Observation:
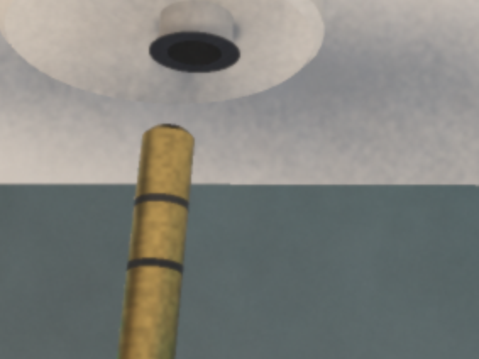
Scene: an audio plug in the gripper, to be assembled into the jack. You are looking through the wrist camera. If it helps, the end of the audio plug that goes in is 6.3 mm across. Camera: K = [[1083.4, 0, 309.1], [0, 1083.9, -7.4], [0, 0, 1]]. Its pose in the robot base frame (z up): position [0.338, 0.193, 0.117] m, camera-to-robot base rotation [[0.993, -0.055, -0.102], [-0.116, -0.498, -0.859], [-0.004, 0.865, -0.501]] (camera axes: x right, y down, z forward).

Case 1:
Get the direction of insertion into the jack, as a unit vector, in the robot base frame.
[0.00, 0.00, -1.00]
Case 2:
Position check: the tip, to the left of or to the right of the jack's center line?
Left
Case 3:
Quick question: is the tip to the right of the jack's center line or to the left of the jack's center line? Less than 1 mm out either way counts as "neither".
Left
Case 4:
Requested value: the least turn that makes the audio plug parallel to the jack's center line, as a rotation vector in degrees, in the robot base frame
[1, 1, 0]
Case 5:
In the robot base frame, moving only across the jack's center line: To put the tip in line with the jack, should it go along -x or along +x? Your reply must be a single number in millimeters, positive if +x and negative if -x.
+2.0
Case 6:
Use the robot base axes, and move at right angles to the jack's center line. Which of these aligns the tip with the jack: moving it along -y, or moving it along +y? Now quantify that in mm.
2.3 mm -y
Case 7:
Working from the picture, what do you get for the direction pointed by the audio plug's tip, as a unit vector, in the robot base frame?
[0.02, -0.01, -1.00]
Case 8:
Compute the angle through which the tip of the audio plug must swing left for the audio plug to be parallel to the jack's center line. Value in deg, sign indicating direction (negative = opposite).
+1
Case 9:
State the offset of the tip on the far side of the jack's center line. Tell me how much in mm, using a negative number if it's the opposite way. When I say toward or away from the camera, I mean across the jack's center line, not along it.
-1.8
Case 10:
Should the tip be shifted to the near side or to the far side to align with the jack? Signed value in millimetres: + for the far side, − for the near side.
+1.8
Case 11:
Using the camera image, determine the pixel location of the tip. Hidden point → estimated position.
(169, 131)
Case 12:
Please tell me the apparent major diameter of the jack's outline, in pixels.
54
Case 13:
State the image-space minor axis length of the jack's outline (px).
24
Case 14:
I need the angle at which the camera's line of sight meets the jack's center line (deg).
63
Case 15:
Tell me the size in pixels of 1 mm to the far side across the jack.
3.5
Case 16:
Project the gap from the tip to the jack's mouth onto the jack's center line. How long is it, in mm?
11.7 mm
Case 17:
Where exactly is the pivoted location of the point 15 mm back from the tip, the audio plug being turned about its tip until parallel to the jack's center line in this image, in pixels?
(160, 253)
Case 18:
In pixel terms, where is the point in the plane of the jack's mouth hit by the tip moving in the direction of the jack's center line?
(175, 45)
